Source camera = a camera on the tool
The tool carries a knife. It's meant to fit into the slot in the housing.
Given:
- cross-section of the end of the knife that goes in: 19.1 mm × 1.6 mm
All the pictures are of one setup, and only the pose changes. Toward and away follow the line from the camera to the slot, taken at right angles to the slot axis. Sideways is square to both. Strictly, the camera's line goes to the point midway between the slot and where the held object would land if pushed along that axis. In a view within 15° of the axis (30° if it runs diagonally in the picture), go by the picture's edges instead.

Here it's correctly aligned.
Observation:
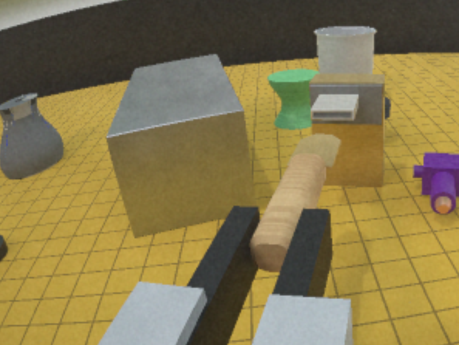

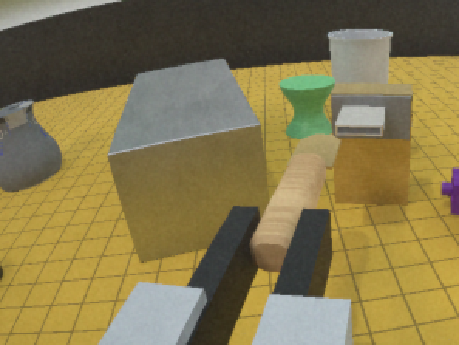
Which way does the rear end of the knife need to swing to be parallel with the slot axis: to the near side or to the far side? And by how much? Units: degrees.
0 degrees
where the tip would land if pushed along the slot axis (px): (325, 130)
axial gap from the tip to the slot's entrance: 6.4 mm

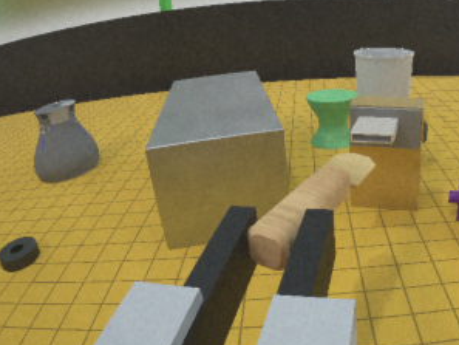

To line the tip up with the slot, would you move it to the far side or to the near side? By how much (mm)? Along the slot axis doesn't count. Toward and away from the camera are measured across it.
far side, 1.4 mm

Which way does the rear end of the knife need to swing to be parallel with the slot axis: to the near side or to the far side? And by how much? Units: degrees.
far side, 1 degree
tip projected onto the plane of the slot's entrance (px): (370, 135)
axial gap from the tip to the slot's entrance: 30.0 mm

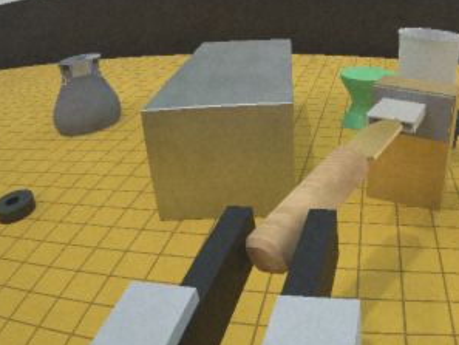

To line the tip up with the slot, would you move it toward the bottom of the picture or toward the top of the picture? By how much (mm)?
down, 4.4 mm

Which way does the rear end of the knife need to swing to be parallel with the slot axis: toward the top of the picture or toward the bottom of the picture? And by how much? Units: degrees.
up, 9 degrees
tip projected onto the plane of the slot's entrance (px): (394, 115)
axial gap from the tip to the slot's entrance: 7.2 mm

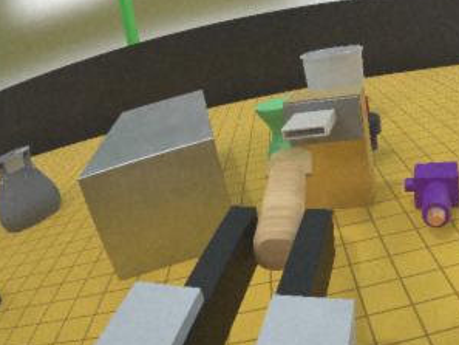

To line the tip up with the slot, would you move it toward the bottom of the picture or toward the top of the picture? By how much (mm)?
up, 5.0 mm

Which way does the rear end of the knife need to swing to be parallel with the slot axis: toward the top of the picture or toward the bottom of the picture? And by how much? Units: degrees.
down, 1 degree
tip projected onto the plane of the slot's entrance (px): (297, 141)
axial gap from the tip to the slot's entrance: 10.0 mm

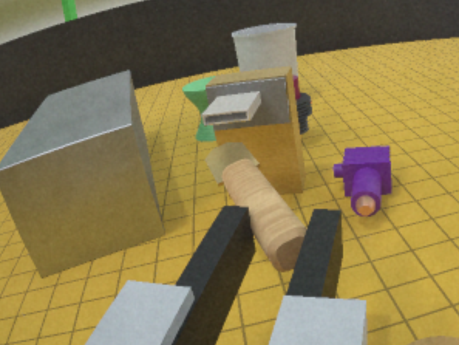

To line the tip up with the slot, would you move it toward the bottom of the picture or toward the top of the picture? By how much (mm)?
up, 12.9 mm
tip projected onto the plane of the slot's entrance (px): (222, 143)
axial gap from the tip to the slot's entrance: 3.9 mm

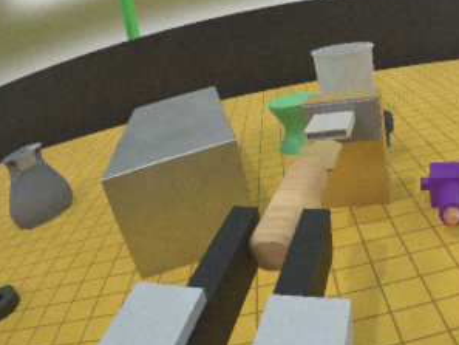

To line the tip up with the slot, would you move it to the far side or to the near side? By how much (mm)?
far side, 3.3 mm

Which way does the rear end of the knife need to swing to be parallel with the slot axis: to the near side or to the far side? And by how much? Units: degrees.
0 degrees
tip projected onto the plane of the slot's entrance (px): (329, 129)
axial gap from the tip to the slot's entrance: 16.2 mm

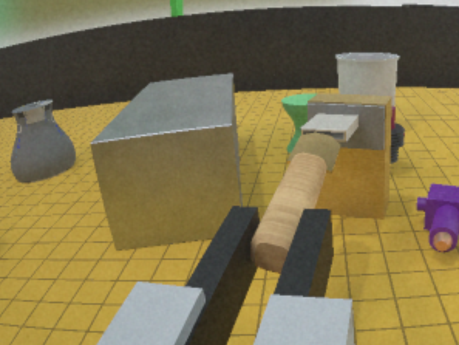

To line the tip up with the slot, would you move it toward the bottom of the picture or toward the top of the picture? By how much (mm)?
down, 1.7 mm

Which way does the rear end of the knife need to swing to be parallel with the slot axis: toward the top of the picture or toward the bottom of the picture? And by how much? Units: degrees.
up, 5 degrees
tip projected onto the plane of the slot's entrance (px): (326, 131)
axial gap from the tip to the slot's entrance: 5.7 mm
